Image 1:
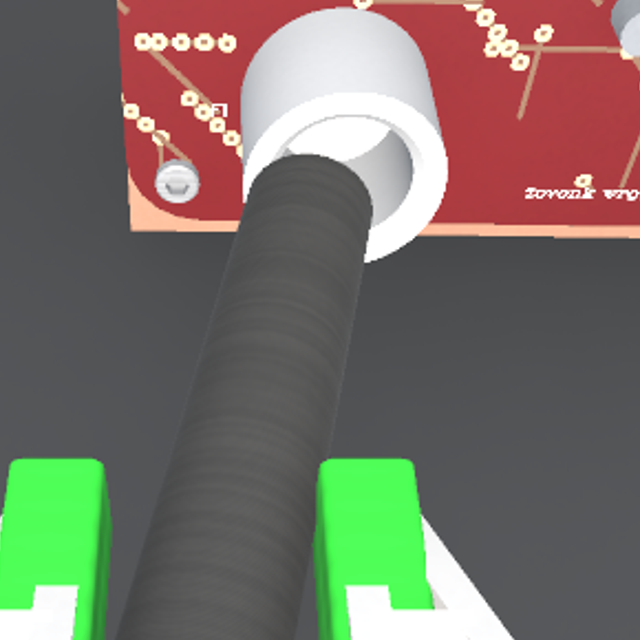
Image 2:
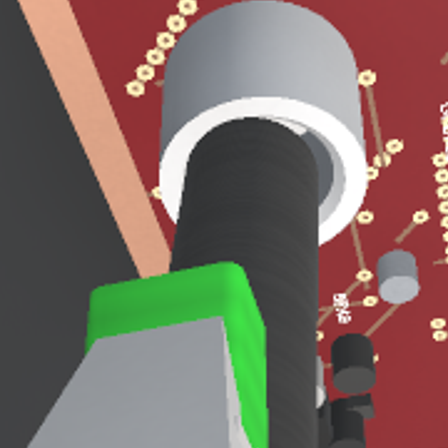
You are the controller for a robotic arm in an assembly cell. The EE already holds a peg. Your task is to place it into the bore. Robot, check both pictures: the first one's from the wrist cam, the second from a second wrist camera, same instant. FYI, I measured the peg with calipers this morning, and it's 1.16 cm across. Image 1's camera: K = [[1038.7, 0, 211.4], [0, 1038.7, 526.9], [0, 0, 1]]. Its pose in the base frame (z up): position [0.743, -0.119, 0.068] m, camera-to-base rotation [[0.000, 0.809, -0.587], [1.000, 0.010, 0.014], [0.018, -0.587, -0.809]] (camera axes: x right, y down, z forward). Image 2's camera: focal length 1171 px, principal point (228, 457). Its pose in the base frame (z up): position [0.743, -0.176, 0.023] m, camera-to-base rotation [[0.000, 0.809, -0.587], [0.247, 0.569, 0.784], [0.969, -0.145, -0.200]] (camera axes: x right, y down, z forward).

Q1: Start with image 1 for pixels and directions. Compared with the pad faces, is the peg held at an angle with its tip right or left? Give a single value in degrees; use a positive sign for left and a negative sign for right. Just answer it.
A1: -11.7
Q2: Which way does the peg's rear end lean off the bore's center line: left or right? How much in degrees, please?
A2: 11.6° left
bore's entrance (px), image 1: (344, 186)
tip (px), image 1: (309, 209)
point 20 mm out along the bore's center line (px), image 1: (362, 336)
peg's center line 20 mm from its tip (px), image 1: (272, 362)
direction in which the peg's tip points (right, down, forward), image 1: [0.20, -0.80, 0.57]
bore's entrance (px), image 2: (262, 183)
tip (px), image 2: (251, 179)
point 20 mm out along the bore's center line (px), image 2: (267, 349)
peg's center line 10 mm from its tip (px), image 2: (246, 241)
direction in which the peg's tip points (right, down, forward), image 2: [0.06, -0.68, 0.73]
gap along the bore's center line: 3.2 mm
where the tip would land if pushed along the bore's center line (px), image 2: (251, 155)
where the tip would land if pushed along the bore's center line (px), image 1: (307, 188)
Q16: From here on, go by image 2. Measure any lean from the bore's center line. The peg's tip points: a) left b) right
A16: b
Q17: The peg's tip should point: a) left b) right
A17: a
